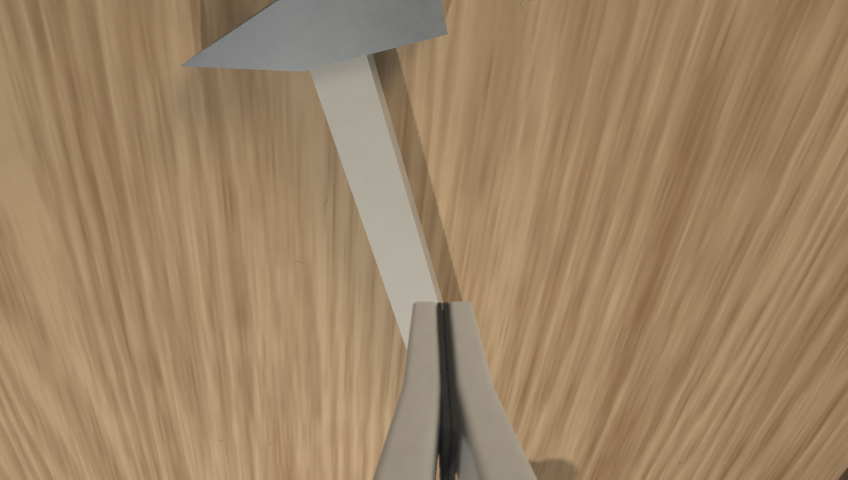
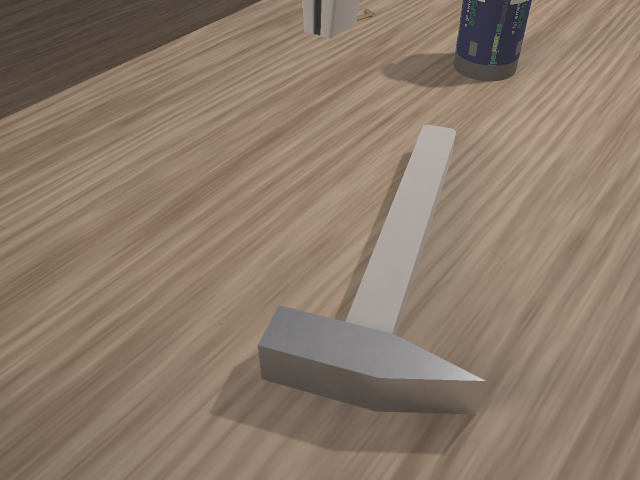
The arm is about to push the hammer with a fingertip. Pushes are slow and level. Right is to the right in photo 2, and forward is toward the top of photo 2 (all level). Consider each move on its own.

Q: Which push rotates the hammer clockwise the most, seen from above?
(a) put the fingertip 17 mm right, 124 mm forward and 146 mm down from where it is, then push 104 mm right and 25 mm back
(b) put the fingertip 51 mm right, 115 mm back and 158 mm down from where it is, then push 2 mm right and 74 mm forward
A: (a)

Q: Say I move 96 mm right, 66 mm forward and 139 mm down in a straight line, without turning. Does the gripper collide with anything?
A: No

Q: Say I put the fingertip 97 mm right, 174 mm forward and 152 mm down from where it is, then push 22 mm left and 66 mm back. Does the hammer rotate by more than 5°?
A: No
